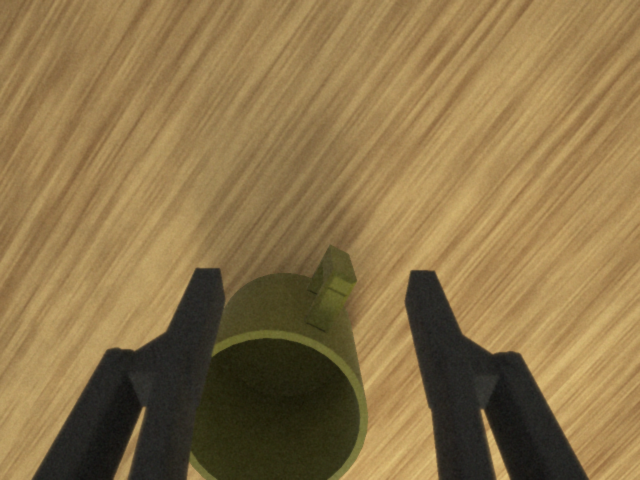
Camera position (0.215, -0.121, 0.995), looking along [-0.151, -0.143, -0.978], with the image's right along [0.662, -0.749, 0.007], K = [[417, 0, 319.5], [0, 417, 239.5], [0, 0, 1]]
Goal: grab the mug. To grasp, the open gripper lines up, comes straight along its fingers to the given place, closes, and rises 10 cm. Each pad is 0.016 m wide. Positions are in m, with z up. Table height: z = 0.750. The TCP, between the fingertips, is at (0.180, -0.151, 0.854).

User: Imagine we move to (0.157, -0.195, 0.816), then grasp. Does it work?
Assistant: Yes

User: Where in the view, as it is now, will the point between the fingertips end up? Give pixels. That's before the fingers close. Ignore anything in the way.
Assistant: (354, 355)

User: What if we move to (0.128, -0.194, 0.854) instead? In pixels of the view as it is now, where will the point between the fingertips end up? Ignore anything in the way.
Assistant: (310, 451)

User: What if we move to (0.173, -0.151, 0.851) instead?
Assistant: (302, 296)

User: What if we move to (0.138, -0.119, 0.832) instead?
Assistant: (189, 293)

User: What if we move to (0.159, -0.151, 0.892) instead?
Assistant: (265, 382)
